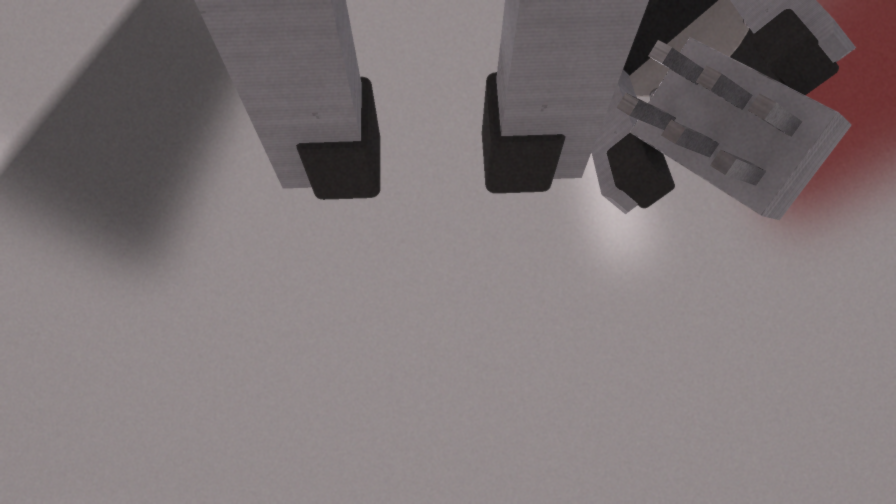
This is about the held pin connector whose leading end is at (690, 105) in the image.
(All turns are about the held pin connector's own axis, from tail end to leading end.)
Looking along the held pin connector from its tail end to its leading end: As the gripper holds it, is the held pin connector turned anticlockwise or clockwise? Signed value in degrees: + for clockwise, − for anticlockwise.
22

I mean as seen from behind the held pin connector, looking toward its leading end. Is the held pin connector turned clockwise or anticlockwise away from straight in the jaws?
clockwise

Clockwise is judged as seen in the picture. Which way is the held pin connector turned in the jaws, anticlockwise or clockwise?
anticlockwise
